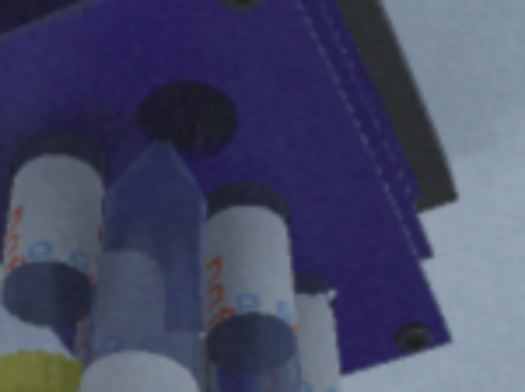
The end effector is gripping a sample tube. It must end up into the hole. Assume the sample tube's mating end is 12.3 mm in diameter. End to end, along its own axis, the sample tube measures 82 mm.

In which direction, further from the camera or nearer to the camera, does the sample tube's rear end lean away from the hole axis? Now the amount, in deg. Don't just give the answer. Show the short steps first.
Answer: If it were straight, the sample tube would be seen about 39° from end-on
It's seen about 39° from end-on
Its rear end leans 39 - 39 = 0°
Final answer: 0°
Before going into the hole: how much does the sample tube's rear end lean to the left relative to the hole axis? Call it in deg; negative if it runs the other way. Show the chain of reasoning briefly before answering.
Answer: Tip at [160, 148]
30 mm back along its center line: [145, 319]
If it were straight, that would be at [160, 320]
The difference has a component of 14.6 px to the left
At about 8.99 px/mm, that's 14.6 / 8.99 = 1.6 mm
Its rear end leans asin(1.6 / 30) = 3° that way, so its tip points to the right
Final answer: 3
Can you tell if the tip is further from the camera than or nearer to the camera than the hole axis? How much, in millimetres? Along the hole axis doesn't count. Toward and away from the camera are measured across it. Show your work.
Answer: Tip at [160, 148], hole at [186, 122]
Gap along the axis ≈ 8.1 mm
Pushed straight in, it lands at [160, 111]
Its miss has a component of 11.8 px nearer to the camera
Scale that way ≈ 5.85 px/mm
Offset = 11.8 / 5.85 = 2.0 mm
Final answer: nearer, 2.0 mm
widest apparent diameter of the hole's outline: 104 px
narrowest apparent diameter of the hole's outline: 82 px
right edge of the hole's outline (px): [238, 121]
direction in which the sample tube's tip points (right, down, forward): [0.13, -0.69, 0.71]
